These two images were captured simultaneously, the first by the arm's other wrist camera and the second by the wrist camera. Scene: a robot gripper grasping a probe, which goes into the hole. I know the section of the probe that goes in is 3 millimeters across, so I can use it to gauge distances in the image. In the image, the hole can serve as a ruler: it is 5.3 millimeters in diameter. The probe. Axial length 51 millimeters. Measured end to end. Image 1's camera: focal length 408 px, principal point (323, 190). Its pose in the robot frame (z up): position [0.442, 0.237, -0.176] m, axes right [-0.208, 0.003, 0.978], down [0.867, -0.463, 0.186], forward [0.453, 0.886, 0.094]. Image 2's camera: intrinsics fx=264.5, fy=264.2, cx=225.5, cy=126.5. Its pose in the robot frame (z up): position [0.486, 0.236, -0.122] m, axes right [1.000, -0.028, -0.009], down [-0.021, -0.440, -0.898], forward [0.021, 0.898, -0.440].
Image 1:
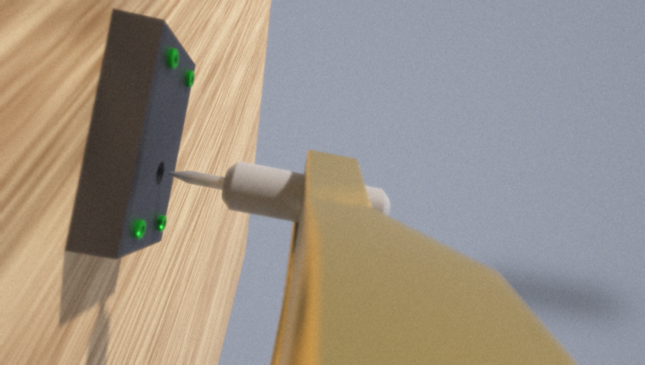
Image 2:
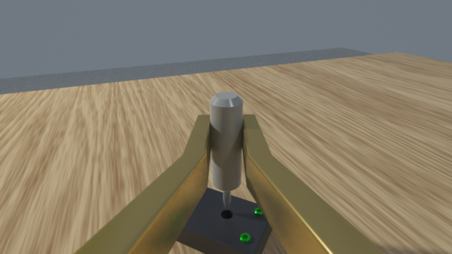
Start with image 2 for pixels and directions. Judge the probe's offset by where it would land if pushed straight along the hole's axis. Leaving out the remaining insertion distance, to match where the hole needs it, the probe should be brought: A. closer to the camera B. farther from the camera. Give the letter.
A

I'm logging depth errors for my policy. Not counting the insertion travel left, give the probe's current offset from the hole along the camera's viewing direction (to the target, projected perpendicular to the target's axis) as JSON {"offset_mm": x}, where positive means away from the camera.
{"offset_mm": 0.9}

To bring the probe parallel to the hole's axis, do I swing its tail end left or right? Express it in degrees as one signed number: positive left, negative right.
0
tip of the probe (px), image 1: (168, 173)
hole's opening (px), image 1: (160, 173)
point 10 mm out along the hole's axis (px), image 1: (205, 181)
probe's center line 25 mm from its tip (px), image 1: (278, 193)
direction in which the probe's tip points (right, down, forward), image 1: [-0.98, -0.19, -0.10]
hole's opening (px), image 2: (227, 214)
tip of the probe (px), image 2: (227, 209)
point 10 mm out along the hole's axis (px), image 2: (226, 195)
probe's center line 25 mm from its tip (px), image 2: (226, 159)
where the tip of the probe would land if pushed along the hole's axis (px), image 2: (227, 212)
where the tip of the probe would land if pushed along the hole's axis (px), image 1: (161, 171)
